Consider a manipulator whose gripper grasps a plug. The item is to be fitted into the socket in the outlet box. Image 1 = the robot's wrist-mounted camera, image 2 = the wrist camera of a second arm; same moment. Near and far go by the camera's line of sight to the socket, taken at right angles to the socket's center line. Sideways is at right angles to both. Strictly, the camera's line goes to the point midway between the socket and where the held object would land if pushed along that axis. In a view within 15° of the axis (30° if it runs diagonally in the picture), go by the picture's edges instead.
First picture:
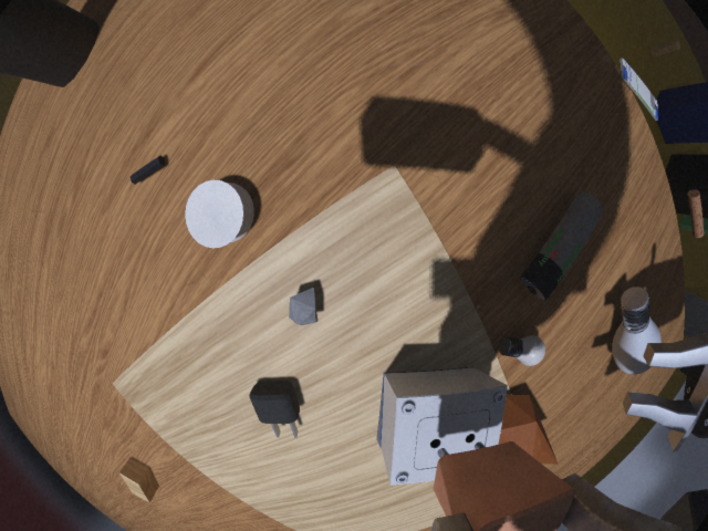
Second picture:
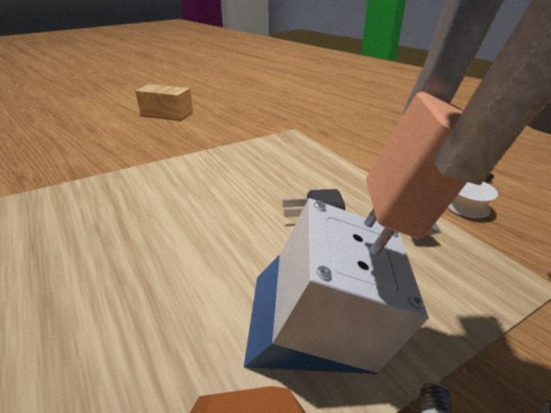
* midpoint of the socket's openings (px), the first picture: (453, 441)
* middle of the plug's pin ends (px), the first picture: (460, 448)
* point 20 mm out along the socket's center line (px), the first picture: (468, 460)
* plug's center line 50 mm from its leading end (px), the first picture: (512, 512)
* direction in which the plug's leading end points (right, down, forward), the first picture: [-0.01, 0.11, 0.99]
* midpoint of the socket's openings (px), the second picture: (360, 251)
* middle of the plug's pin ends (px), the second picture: (370, 238)
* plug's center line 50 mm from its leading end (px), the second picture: (437, 140)
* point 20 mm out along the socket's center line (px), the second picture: (382, 218)
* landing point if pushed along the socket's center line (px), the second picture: (361, 251)
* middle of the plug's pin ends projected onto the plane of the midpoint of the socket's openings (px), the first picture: (453, 440)
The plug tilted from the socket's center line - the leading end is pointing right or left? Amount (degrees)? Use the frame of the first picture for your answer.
0 degrees
